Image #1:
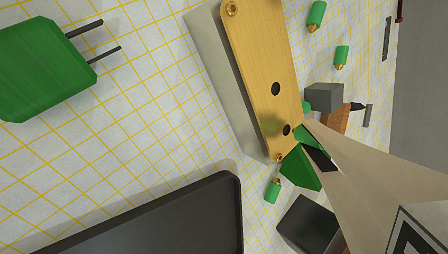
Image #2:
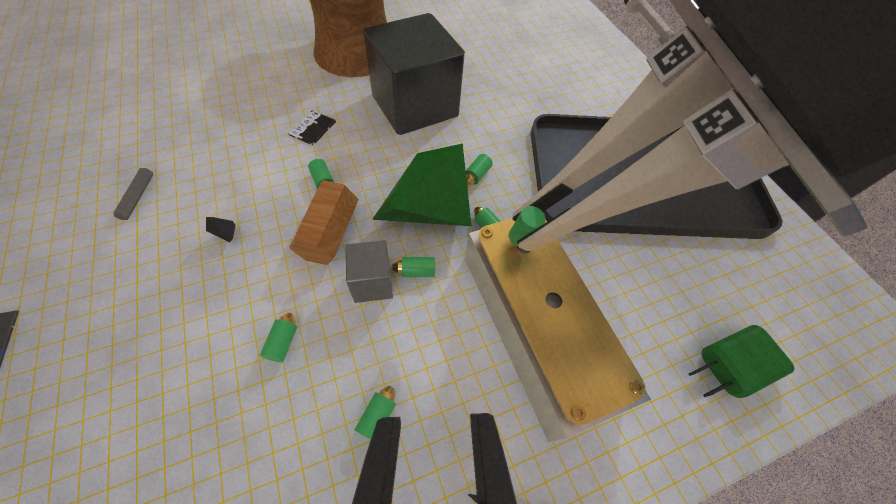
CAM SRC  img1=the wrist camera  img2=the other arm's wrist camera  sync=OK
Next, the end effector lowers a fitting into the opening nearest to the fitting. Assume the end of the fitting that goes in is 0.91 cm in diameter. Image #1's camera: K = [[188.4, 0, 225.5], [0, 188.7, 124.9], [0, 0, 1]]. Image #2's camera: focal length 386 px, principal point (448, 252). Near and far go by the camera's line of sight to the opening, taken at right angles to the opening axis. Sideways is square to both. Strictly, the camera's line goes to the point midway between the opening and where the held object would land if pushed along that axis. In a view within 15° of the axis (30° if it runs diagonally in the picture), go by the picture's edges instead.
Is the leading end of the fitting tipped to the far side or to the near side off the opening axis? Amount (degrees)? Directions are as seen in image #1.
7 degrees to the far side
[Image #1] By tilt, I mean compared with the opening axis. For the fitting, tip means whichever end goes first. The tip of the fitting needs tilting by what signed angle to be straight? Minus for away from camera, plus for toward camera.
+7°
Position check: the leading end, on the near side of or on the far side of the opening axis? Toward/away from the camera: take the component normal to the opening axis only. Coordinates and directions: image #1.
Far side
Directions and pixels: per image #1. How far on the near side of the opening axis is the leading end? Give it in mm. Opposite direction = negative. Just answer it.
-5.2
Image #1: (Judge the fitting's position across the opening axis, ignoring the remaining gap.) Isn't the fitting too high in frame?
Yes
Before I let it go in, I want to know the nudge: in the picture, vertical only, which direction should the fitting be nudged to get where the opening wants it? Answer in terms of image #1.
Down
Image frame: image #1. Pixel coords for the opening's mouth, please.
(286, 130)
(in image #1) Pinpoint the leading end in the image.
(293, 130)
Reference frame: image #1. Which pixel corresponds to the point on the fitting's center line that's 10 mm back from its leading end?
(304, 133)
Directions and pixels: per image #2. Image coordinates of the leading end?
(516, 242)
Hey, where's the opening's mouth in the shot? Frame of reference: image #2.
(524, 246)
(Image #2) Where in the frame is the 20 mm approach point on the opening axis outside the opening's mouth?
(532, 227)
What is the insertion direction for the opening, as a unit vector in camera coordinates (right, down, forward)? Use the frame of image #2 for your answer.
[-0.05, 0.50, 0.86]
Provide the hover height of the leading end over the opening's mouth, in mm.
2.6
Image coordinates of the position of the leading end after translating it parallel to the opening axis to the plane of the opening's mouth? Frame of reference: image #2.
(515, 244)
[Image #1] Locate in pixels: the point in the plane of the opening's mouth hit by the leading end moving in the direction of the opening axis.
(290, 129)
